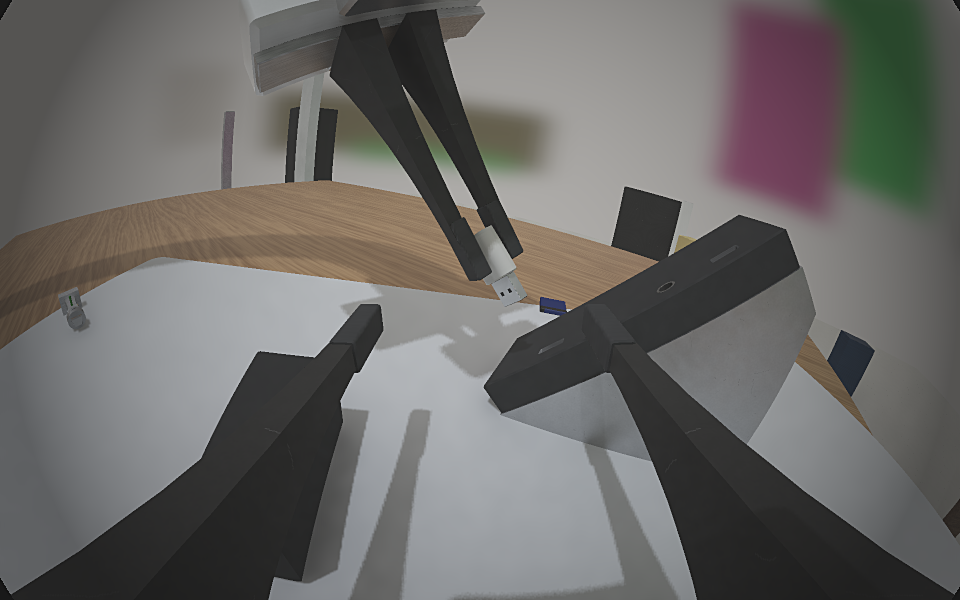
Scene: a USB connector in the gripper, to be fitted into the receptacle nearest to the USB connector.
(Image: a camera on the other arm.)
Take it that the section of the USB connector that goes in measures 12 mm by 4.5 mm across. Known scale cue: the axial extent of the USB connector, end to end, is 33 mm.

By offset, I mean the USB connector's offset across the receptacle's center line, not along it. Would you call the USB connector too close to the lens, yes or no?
No
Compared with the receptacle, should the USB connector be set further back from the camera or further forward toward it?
Further forward
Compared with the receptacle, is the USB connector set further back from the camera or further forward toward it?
Further back
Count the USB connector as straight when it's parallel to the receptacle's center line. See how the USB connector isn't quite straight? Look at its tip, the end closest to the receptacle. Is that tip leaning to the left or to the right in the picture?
Left
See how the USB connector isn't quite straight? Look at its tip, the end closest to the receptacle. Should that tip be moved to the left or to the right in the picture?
Right
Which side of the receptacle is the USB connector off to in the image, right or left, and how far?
Left, 2.5 mm
